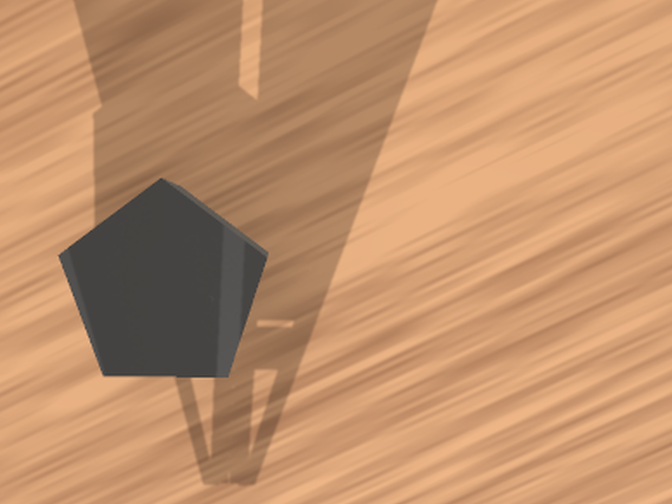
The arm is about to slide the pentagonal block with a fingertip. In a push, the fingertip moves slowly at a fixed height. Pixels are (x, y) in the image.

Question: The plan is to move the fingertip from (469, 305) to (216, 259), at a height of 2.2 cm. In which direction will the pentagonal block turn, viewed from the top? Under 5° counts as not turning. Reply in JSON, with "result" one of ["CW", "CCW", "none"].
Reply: {"result": "CCW"}
